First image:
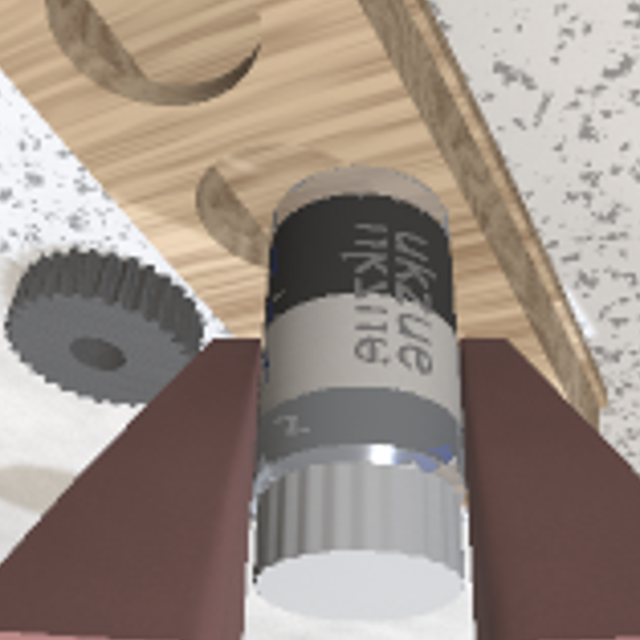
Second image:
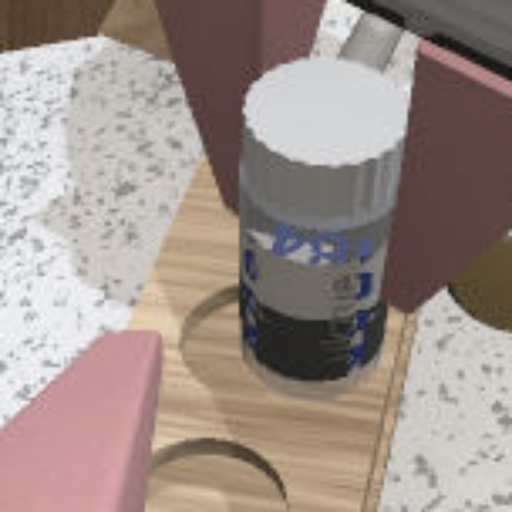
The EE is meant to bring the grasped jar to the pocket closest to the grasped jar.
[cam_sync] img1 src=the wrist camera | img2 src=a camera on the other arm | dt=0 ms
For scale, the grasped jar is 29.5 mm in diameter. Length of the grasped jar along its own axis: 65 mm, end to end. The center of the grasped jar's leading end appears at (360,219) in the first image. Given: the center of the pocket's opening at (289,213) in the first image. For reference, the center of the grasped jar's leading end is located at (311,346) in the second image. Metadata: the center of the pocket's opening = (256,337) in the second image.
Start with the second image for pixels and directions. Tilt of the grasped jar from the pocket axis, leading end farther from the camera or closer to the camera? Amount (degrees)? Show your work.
Leading end at (311,346)
50 mm back along its center line: (322,172)
If it were straight, that would be at (302,160)
The difference has a component of 12.7 px closer to the camera
At about 3.61 px/mm, that's 12.7 / 3.61 = 3.5 mm
Its tail end leans asin(3.5 / 50) = 4° that way, so its leading end points farther from the camera
So: farther, 4 degrees

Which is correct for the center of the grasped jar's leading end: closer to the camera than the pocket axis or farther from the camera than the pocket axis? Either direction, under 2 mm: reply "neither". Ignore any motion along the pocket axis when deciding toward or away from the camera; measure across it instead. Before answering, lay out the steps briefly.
The second image: leading end at (311,346), pocket at (256,337)
The first image: leading end at (360,219), pocket at (289,213)
Let g be the gap along the axis, d the offset away from the second image's camera, and s the offset to the right in the second image
s ≈ 11.4 mm
In the second image it looks -3.1 mm out along the axis: 0.67 g + 0.74 d - 0.03 s = -3.1
In the first image it looks -1.5 mm out along the axis: 0.75 g - 0.41 d - 0.53 s = -1.5
Solving: g = 2.7 mm, d = -6.2 mm
So: closer

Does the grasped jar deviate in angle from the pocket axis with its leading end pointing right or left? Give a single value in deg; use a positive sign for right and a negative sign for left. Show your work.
Leading end at (311,346)
50 mm back along its center line: (322,172)
If it were straight, that would be at (302,160)
The difference has a component of 19.0 px right
At about 5.67 px/mm, that's 19.0 / 5.67 = 3.4 mm
Its tail end leans asin(3.4 / 50) = 4° that way, so its leading end points left
So: -4

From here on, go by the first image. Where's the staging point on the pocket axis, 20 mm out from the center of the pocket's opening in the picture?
(271,305)

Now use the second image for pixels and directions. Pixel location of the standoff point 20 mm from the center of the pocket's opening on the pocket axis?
(249,270)

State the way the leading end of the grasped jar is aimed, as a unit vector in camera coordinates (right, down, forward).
[-0.08, 0.65, 0.76]

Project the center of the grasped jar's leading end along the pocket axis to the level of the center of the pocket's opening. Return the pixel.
(311,355)

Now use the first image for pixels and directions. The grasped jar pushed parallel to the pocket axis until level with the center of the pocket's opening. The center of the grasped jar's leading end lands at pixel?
(362,207)
